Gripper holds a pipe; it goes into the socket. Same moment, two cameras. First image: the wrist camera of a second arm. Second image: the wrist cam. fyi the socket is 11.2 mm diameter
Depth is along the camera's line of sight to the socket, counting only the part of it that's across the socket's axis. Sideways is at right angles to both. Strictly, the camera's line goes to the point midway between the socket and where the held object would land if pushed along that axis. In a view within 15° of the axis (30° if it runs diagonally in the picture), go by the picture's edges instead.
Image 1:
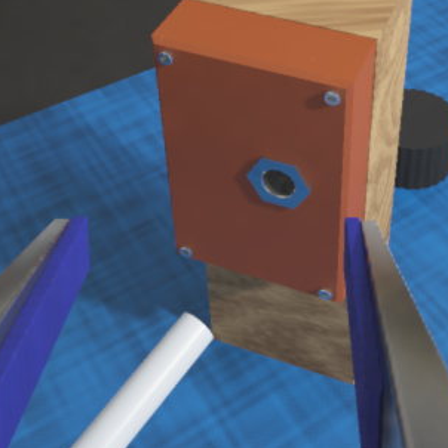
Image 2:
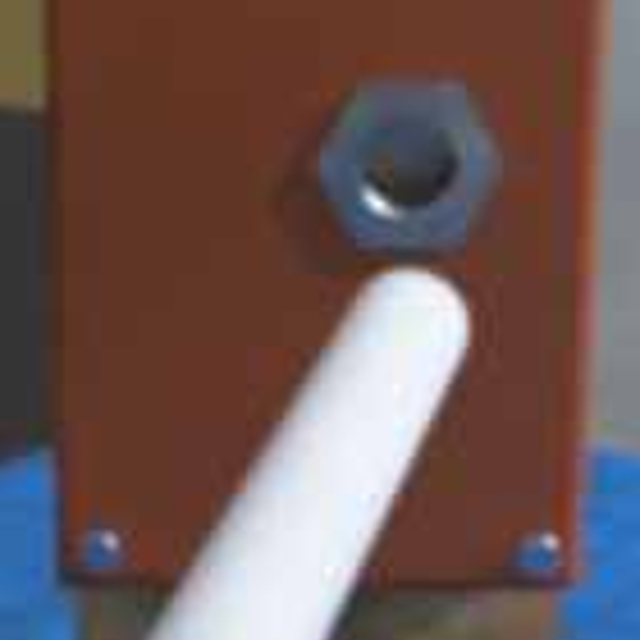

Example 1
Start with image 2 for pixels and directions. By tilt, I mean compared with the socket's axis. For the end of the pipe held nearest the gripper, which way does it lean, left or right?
left
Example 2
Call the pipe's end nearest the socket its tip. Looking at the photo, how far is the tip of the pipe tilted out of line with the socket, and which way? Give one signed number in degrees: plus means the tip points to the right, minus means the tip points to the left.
16°
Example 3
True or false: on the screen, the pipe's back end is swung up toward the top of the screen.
False
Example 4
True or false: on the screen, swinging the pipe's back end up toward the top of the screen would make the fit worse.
False
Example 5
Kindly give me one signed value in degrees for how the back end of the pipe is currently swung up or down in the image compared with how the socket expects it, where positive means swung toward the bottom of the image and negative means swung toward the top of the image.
+11°
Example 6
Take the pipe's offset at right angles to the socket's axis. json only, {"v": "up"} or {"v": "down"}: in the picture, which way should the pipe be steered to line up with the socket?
{"v": "up"}
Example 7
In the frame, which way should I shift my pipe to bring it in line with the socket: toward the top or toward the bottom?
top
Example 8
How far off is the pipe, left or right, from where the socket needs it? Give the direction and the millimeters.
2.4 mm left
